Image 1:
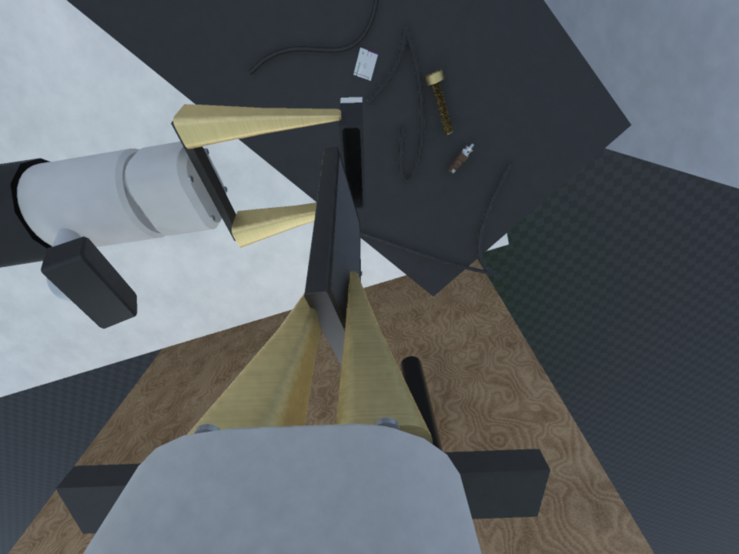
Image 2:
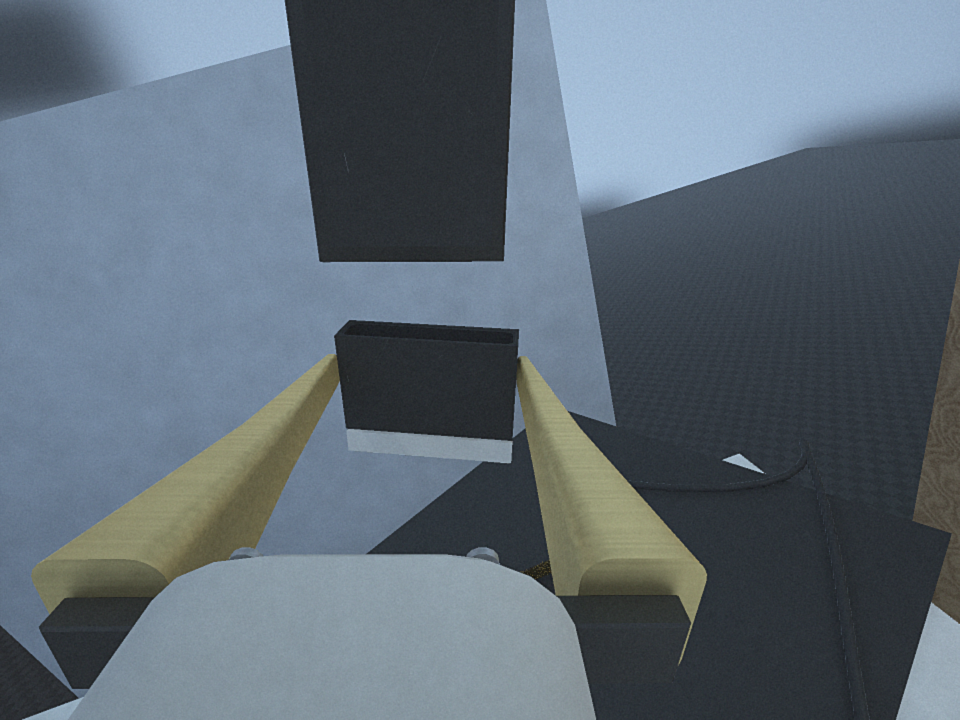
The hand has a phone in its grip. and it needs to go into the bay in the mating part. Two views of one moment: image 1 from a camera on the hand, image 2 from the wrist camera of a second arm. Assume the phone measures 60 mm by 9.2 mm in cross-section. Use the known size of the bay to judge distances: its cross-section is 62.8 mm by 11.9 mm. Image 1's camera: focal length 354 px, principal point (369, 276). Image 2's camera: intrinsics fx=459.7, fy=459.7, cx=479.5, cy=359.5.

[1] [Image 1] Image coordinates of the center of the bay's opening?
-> (353, 171)
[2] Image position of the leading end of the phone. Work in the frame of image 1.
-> (343, 189)
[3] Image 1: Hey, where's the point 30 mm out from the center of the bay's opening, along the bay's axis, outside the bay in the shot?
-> (353, 194)
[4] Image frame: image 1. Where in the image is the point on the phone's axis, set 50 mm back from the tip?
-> (341, 237)
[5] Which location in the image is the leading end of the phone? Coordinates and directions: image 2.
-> (413, 258)
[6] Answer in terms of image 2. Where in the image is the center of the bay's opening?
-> (429, 332)
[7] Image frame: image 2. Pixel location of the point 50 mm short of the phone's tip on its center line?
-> (406, 85)
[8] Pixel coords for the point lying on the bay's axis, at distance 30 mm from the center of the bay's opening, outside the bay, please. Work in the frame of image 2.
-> (426, 251)
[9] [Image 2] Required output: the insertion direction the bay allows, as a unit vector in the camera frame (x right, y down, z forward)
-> [-0.02, 0.90, 0.44]
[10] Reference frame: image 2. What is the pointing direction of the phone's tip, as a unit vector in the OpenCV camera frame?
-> [-0.02, 0.90, 0.44]
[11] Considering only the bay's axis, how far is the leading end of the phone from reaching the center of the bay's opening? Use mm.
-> 29.0 mm
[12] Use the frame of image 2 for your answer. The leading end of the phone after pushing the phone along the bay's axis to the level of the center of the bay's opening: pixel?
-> (417, 338)
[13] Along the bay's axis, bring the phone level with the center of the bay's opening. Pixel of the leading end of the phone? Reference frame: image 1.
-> (344, 168)
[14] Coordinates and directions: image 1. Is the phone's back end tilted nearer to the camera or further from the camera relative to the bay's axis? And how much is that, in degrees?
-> 0°
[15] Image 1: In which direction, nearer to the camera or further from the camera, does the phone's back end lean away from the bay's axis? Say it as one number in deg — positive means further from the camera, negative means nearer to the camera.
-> 0
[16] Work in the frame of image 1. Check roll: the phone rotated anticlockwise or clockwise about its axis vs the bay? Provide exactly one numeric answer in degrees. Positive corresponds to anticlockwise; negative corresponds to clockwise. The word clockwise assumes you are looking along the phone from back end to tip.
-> 11
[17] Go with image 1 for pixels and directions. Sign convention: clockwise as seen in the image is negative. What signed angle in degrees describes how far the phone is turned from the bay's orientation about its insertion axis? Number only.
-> 11
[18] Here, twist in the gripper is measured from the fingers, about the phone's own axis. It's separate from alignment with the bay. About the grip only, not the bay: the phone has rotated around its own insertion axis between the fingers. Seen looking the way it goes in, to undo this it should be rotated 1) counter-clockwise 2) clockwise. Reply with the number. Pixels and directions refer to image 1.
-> 2
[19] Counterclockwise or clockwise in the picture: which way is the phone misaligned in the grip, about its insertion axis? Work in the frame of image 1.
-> counterclockwise
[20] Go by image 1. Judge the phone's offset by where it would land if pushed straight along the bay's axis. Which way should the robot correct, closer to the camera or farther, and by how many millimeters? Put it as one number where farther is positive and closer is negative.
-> +2.5 mm
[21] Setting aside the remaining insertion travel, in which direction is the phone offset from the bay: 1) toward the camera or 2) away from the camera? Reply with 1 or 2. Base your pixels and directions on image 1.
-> 1
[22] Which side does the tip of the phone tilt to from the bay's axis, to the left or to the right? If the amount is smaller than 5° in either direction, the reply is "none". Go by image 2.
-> none
